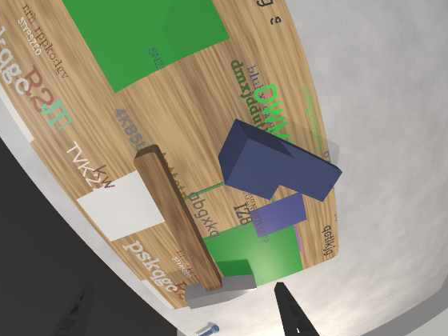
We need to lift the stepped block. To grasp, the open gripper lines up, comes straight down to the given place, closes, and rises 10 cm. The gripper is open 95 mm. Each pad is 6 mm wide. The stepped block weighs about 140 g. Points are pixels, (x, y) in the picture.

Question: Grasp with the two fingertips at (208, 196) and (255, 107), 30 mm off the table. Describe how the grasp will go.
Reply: It's held firmly, and lifts cleanly.
